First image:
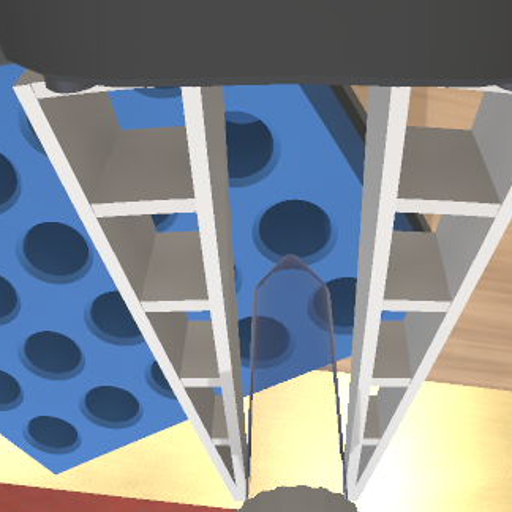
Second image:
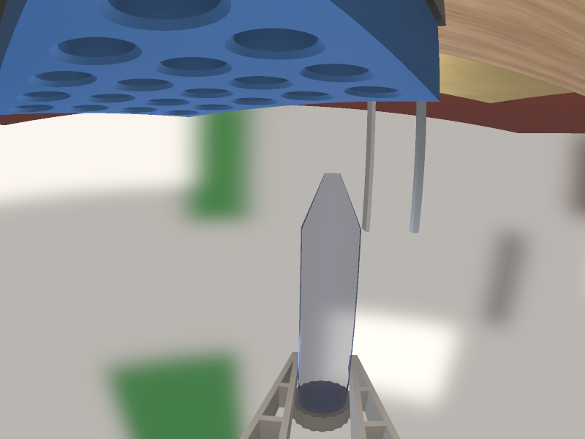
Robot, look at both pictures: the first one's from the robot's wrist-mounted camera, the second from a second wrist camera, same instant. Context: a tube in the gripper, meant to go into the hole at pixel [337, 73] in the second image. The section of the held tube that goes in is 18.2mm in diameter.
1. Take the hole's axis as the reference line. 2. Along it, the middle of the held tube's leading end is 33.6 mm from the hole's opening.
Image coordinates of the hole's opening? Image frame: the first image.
(295, 233)

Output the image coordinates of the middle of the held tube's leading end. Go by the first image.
(290, 261)

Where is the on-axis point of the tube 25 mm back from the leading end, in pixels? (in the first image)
(292, 323)

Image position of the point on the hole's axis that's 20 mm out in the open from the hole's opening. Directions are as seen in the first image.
(295, 273)

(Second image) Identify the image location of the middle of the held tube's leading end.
(332, 173)

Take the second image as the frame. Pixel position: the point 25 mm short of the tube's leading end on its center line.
(330, 255)

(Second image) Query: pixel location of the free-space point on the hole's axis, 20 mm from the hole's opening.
(336, 130)

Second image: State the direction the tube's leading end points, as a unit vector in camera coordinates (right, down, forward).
[0.01, -0.99, -0.16]

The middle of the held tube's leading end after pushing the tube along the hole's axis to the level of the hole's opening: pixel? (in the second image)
(335, 62)

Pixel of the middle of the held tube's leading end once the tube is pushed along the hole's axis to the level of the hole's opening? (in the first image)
(291, 192)

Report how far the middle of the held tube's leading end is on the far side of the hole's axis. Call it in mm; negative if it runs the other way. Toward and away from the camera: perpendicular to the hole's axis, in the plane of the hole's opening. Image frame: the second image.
-14.8

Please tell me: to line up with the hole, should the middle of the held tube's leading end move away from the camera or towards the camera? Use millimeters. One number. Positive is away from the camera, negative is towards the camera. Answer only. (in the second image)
14.8

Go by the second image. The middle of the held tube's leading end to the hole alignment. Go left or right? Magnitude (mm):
0.7 mm right

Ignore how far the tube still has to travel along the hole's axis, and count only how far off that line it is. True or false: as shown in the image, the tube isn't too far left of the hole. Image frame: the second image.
False

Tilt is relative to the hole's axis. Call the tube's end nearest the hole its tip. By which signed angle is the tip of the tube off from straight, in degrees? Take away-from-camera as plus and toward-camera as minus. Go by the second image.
+3.1°

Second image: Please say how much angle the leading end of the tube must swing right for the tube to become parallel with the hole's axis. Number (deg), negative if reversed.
1.3

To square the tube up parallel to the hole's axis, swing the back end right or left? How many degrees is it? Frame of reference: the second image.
1.3 degrees left
